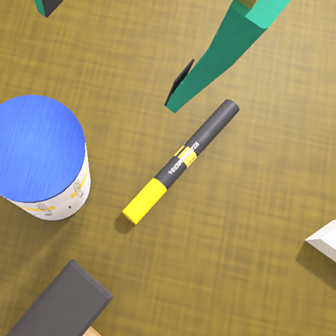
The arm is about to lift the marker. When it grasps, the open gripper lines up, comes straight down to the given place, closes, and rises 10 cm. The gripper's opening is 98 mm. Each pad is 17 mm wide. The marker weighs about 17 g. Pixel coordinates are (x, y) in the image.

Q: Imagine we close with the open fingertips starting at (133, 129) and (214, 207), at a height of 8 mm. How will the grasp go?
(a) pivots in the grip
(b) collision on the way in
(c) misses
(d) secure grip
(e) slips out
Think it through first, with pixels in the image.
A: Way in: clear.
The fingers overlap it by 8 mm from their tips.
Width at the pads: 16 mm
Once gripped, the pads press on it about 5° from head-on.
Weight: about 17 g
Center of mass: (181, 160), 11 mm horizontally from the middle of where it's gripped
The pads can hold that.
Answer: d
